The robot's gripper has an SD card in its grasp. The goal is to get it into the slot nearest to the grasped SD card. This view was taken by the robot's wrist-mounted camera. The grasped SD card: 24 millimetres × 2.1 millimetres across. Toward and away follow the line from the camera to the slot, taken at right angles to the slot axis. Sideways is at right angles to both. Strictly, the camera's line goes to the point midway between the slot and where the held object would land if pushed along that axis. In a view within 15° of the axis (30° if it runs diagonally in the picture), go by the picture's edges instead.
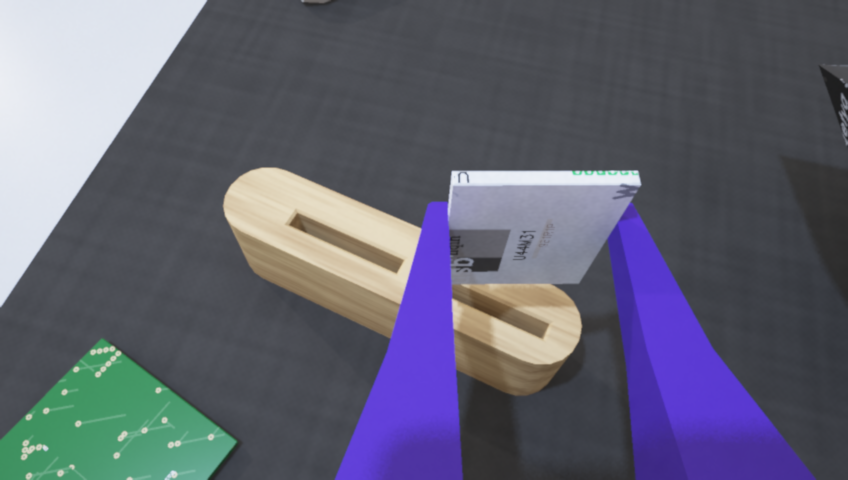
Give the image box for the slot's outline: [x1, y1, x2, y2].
[423, 270, 550, 338]
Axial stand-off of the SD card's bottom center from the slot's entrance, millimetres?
14 mm
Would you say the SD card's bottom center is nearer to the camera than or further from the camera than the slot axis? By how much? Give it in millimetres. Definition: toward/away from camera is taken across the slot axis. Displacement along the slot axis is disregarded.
0 mm
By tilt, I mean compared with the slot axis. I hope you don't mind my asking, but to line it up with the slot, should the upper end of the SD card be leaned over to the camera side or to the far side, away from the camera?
Far side
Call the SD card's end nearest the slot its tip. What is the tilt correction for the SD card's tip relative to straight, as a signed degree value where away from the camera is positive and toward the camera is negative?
-2.1°
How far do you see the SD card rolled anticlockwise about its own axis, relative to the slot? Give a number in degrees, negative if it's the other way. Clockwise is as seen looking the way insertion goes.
26.4
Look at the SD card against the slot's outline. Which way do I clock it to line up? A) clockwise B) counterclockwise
A
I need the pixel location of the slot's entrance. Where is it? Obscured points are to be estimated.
x=486, y=303
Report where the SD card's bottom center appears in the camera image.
x=509, y=279
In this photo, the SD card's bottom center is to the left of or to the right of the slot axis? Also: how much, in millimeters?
3 mm right
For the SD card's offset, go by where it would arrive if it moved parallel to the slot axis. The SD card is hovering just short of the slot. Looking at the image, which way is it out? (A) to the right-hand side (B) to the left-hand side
A
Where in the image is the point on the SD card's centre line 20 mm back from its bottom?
x=529, y=223
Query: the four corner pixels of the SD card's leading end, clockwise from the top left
x=441, y=273, x=576, y=273, x=578, y=284, x=441, y=284
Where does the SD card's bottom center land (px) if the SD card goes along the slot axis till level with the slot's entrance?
x=498, y=309
